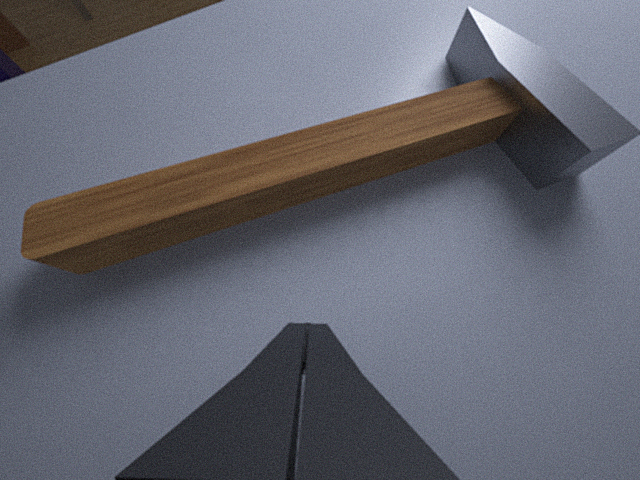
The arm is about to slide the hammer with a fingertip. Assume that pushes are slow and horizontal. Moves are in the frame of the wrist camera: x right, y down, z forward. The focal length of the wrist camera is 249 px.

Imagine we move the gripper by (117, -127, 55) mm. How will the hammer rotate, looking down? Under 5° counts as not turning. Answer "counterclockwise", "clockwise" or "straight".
clockwise
